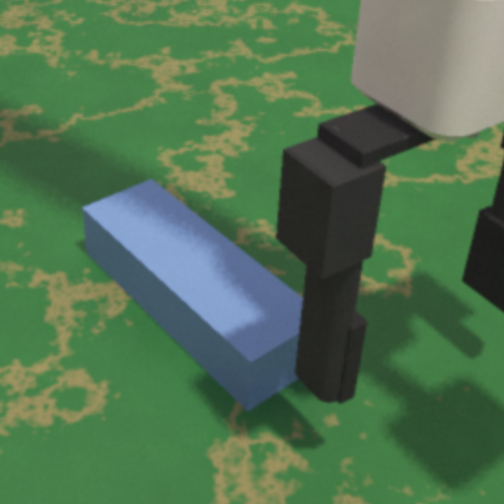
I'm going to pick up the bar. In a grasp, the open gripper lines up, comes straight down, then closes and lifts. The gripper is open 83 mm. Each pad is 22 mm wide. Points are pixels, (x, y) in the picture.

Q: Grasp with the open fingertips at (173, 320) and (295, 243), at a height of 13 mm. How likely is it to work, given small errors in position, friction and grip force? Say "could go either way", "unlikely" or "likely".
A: could go either way
